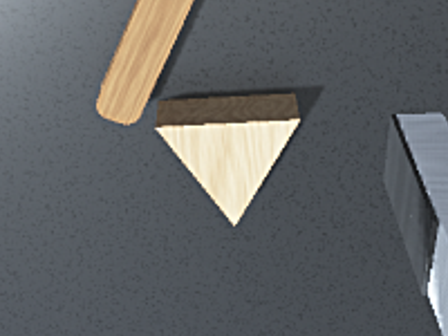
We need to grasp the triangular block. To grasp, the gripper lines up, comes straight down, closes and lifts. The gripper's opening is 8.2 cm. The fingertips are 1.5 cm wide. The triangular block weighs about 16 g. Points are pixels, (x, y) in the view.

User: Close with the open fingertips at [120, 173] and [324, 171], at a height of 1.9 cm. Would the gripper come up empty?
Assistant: Yes
